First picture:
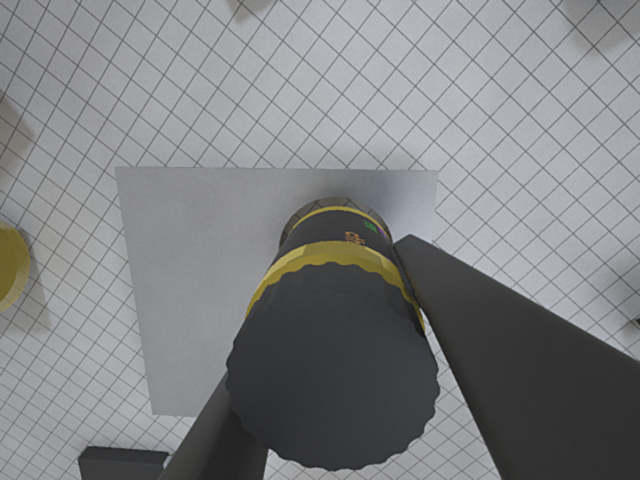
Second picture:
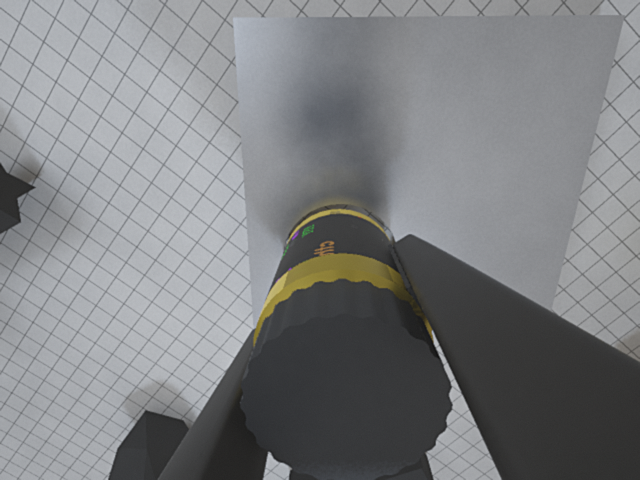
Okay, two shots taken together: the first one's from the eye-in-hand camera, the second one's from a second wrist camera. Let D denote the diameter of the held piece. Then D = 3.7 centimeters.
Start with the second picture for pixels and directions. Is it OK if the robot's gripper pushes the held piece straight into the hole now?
Yes. It's lined up and straight, so guide it straight in.
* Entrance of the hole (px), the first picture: (335, 254)
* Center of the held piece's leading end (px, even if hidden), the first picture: (337, 258)
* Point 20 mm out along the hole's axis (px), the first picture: (334, 276)
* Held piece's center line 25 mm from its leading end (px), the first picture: (335, 289)
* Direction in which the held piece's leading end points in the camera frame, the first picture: [0.07, -0.26, 0.96]
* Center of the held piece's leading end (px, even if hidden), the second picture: (338, 260)
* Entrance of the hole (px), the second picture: (340, 260)
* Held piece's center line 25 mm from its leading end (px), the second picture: (340, 295)
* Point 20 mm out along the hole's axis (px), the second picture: (341, 286)
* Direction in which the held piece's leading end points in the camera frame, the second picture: [0.04, -0.31, 0.95]
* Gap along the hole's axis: 1.9 mm
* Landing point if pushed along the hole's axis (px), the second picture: (338, 257)
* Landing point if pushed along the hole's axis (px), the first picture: (337, 256)

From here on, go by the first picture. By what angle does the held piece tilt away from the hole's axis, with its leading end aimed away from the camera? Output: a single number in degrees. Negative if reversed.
0
